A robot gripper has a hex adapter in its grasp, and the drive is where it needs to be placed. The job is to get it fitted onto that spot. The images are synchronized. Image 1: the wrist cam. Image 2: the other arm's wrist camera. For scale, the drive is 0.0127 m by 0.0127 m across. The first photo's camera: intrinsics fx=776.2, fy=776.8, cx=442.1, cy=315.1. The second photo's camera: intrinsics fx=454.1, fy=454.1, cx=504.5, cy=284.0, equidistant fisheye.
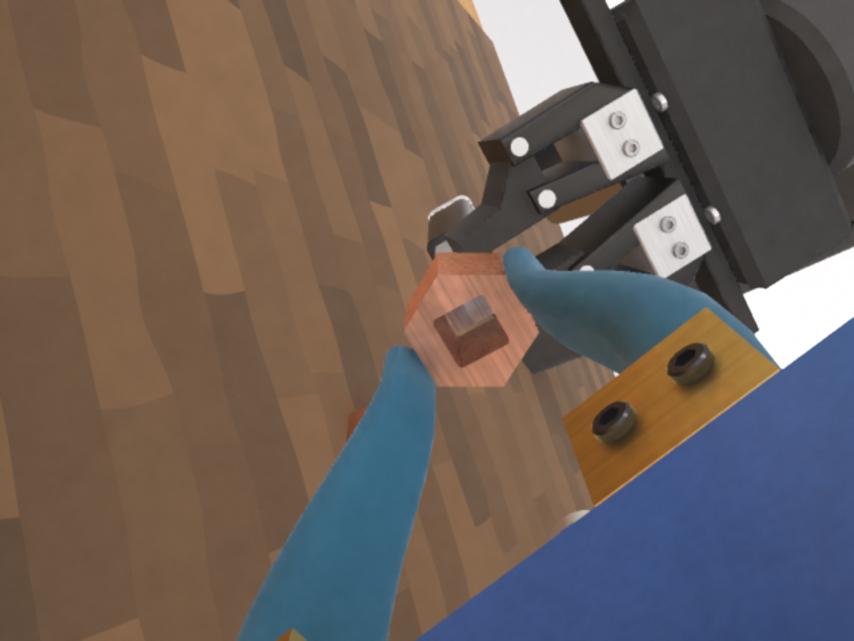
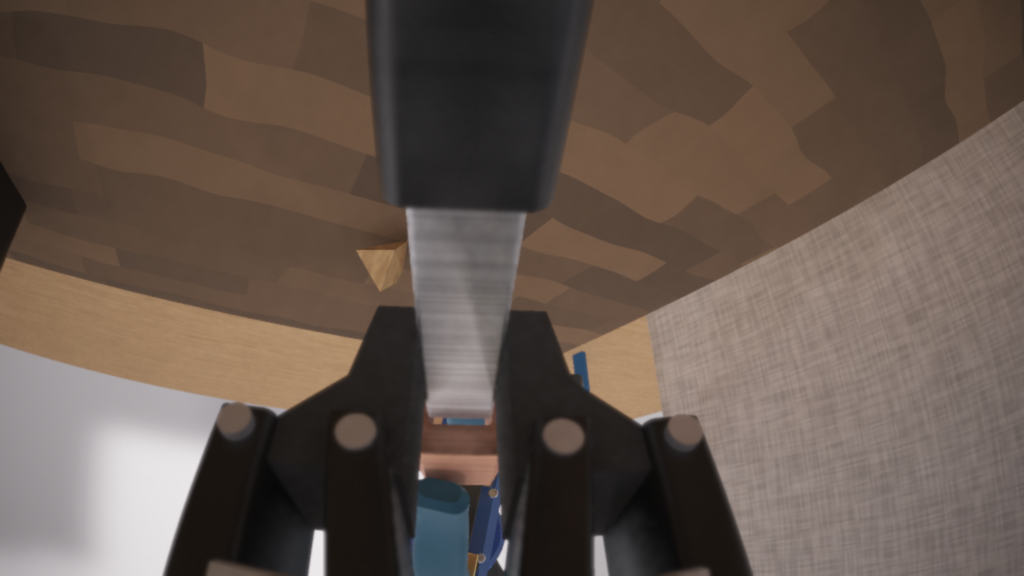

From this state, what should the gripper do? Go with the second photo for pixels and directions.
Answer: It's lined up and straight, so push it straight on.

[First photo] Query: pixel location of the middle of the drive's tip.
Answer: (467, 300)

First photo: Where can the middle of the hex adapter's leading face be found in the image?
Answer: (467, 303)

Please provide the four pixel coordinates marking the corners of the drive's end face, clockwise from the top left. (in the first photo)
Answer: (433, 291), (476, 267), (500, 309), (457, 332)

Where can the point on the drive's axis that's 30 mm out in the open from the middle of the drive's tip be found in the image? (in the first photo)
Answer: (472, 338)

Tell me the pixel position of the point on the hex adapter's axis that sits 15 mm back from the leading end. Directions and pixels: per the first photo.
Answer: (469, 321)

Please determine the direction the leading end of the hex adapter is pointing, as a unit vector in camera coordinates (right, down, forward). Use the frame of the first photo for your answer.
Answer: [-0.01, -0.29, 0.96]

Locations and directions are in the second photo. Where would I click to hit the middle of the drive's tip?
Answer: (460, 389)

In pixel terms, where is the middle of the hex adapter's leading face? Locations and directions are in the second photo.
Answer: (460, 395)

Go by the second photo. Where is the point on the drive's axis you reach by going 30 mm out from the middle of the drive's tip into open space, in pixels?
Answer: (459, 440)

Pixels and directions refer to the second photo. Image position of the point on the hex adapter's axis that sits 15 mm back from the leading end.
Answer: (459, 423)

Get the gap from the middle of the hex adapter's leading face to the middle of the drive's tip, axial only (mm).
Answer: 2.8

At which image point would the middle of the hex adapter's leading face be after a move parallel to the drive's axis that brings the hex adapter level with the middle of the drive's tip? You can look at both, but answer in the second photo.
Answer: (460, 389)

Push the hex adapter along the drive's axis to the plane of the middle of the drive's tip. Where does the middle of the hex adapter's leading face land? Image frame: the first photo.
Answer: (467, 300)
